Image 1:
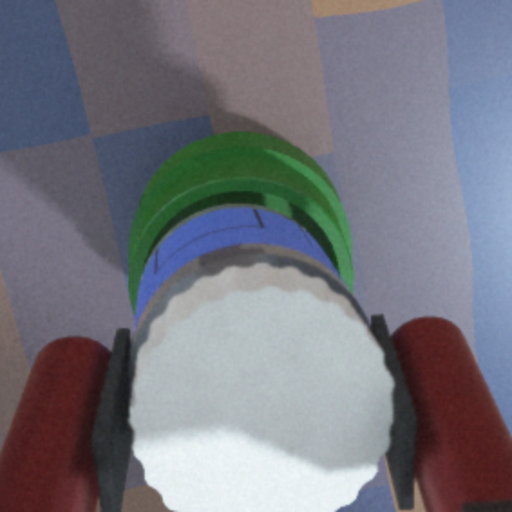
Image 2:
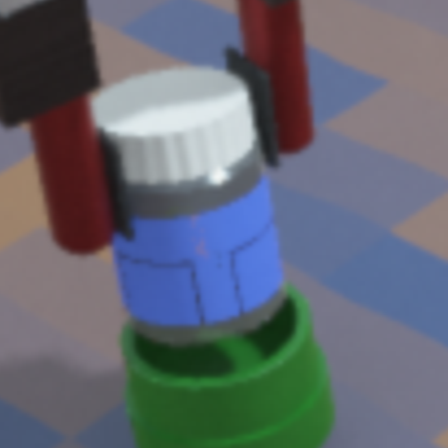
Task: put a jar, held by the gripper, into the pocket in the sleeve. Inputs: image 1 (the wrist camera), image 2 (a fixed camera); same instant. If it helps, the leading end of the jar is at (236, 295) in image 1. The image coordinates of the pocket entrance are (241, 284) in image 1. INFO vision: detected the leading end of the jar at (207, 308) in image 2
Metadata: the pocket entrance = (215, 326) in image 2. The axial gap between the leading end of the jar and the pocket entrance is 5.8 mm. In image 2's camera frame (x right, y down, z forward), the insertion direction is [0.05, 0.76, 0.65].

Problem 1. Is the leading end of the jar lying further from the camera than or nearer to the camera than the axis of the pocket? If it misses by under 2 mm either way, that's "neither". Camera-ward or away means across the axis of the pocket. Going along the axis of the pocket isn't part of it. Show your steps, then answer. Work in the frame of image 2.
Image 2: leading end at (207, 308), pocket at (215, 326)
Image 1: leading end at (236, 295), pocket at (241, 284)
Let g be the gap along the axis, d the offset away from image 2's camera, and s the offset to the right in image 2
s ≈ -1.1 mm
In image 2 it looks 4.5 mm out along the axis: 0.81 g + 0.59 d = 4.5
In image 1 it looks 2.2 mm out along the axis: 0.4 g - 0.82 d + 0.4 s = 2.2
Solving: g = 5.8 mm, d = -0.4 mm
Answer: neither
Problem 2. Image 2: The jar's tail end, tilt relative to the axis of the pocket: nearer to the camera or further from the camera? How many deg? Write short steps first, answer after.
If it were straight, the jar would be seen about 54° from end-on
It's seen about 62° from end-on
Its tail end leans 62 - 54 = 8° further from the camera, so its leading end points nearer to the camera
Answer: 8 degrees further
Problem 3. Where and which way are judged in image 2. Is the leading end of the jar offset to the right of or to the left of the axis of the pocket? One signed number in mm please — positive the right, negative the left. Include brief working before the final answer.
Leading end at (207, 308), pocket at (215, 326)
Gap along the axis ≈ 5.8 mm
Pushed straight in, it lands at (211, 327)
Its miss has a component of 4.5 px to the left
Scale that way ≈ 4.12 px/mm
Offset = 4.5 / 4.12 = 1.1 mm
Answer: -1.1
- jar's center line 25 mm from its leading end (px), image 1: (247, 339)
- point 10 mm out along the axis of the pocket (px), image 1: (242, 305)
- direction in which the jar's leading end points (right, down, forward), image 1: [-0.14, -0.13, 0.98]
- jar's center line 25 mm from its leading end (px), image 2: (189, 216)
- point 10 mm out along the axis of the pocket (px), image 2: (208, 293)
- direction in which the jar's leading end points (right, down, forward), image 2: [0.07, 0.84, 0.53]
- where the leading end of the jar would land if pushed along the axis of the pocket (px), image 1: (236, 284)
